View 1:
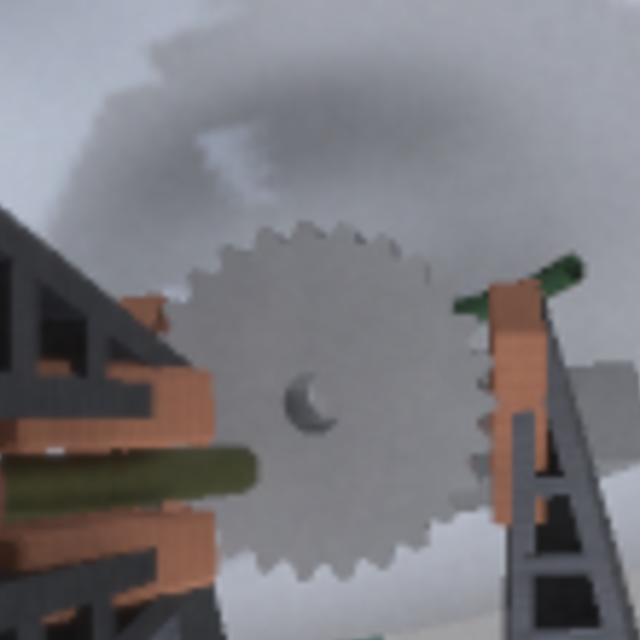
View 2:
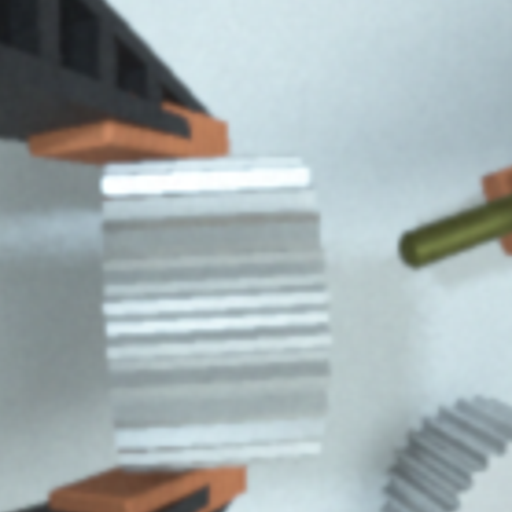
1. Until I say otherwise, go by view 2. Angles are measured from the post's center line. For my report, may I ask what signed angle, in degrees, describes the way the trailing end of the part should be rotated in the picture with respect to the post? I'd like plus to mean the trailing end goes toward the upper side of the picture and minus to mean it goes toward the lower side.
-16°

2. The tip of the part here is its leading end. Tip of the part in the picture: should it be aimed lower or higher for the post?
higher

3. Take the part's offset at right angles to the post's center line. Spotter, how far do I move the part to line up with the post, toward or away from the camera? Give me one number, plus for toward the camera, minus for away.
+6.9 mm

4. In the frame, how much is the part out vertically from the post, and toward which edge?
1.9 mm, toward the bottom edge

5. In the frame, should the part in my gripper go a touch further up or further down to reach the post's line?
up

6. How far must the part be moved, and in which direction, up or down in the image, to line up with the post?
1.9 mm up

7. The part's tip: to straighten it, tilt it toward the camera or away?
Away, by 2°.
